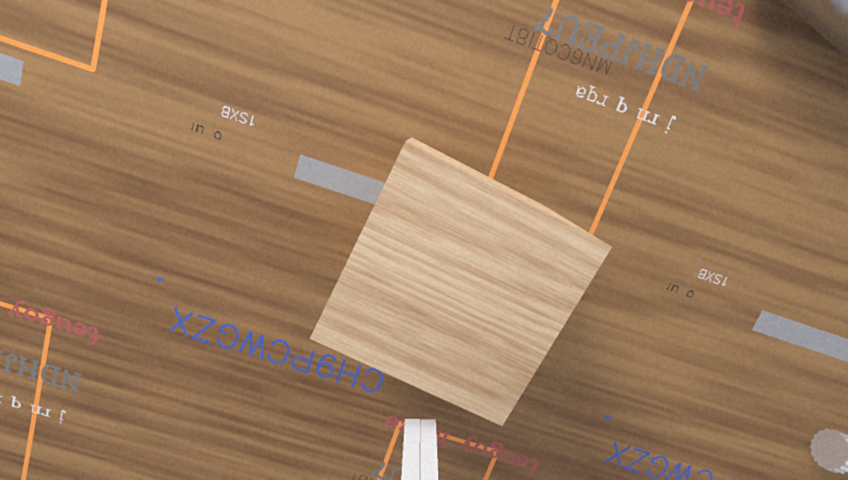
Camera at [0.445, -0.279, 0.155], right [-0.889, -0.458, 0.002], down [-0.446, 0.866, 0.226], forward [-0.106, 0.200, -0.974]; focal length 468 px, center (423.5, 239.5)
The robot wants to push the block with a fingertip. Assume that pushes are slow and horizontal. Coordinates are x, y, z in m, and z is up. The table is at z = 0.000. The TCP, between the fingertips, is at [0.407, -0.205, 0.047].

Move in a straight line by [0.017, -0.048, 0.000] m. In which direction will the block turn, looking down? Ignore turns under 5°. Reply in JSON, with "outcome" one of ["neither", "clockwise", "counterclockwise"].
{"outcome": "neither"}
